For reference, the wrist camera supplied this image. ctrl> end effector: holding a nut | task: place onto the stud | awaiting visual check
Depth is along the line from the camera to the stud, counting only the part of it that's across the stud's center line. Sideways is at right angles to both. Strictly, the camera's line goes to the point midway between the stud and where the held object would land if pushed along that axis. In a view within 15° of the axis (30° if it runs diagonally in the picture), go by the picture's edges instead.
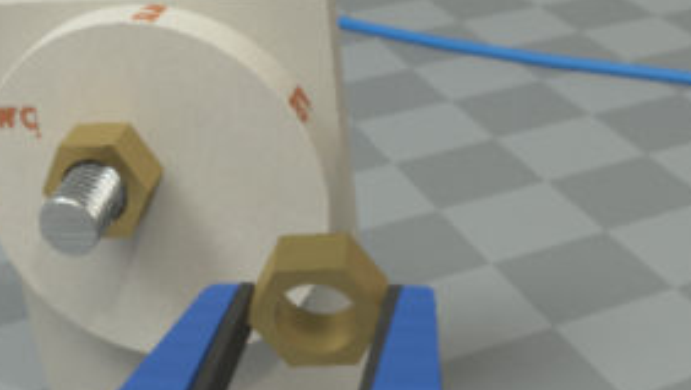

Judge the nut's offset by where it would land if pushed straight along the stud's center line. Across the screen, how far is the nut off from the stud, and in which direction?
28 mm to the right
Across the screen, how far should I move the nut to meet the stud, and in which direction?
28 mm to the left
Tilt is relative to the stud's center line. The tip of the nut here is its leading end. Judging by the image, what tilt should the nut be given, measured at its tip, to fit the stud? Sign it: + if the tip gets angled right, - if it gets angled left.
8°
